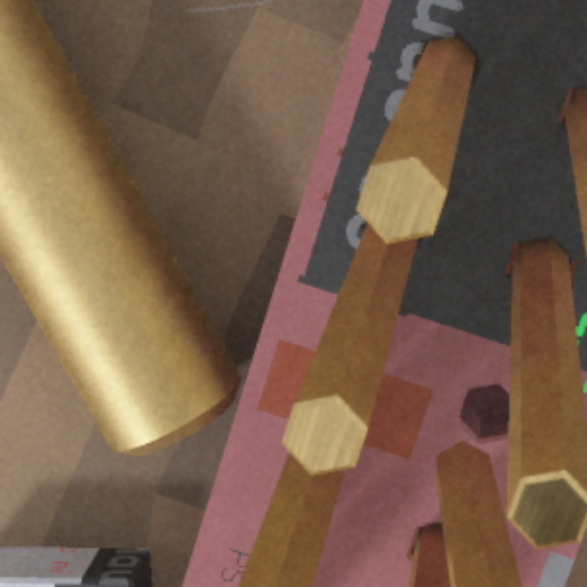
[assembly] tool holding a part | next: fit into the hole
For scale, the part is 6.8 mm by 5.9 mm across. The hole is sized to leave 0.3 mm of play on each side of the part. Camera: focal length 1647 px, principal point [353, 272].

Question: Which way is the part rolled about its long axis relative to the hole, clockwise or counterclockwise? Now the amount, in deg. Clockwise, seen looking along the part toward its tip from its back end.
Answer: 19 degrees counterclockwise
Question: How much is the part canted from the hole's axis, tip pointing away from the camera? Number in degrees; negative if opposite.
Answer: 2
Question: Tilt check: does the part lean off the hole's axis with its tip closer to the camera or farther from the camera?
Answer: farther
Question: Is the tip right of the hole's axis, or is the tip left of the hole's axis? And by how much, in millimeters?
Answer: 3 mm left
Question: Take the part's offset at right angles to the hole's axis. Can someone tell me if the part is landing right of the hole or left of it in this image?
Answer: It's landing left of it.
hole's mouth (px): [489, 412]
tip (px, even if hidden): [462, 468]
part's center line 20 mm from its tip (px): [475, 537]
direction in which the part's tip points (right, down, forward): [0.00, -0.22, 0.97]
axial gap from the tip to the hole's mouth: 19 mm
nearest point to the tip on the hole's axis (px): [485, 469]
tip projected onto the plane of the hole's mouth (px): [467, 411]
